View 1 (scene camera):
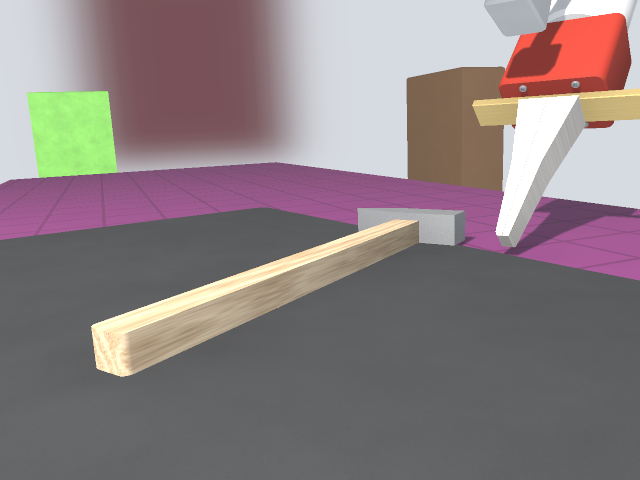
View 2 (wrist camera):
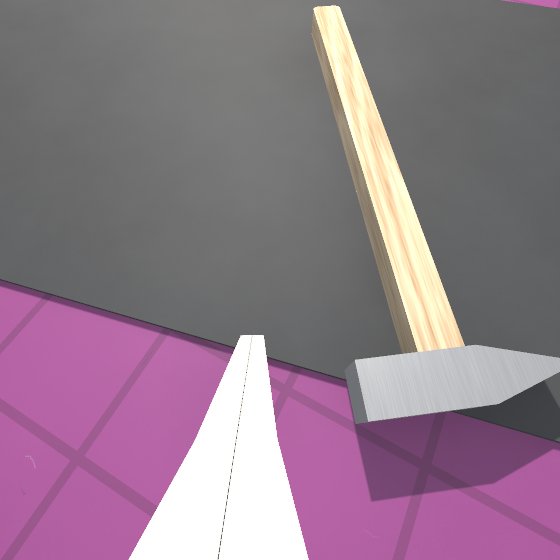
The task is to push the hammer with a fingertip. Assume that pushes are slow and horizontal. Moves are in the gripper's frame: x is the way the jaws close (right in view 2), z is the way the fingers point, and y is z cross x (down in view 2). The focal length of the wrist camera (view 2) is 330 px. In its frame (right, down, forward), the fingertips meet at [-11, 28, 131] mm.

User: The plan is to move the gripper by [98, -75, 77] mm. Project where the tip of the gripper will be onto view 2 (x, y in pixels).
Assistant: [437, 148]

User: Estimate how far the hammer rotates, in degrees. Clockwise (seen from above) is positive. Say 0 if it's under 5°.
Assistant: 28

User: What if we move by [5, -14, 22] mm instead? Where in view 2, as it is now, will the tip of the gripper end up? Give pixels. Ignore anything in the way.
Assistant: [265, 295]

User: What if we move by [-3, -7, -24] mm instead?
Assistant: [237, 370]
